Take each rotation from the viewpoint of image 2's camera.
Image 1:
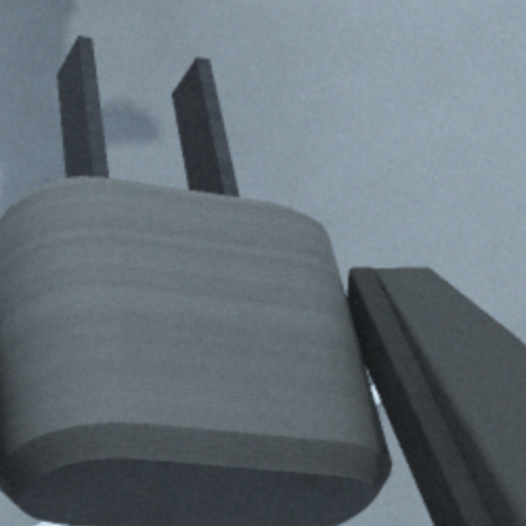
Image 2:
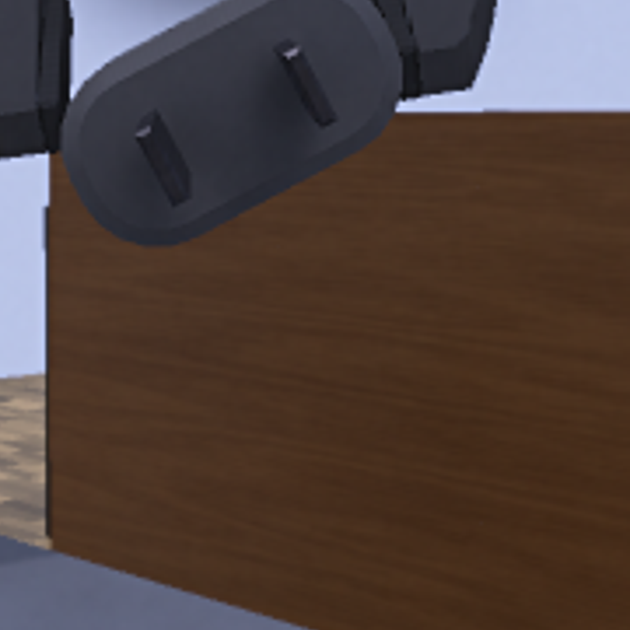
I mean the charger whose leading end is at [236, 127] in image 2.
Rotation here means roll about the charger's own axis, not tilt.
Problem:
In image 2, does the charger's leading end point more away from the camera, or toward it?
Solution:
Toward

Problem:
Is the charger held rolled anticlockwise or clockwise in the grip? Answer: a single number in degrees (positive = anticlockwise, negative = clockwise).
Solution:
19

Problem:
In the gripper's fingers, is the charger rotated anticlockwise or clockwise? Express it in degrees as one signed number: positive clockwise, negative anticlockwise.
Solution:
-19
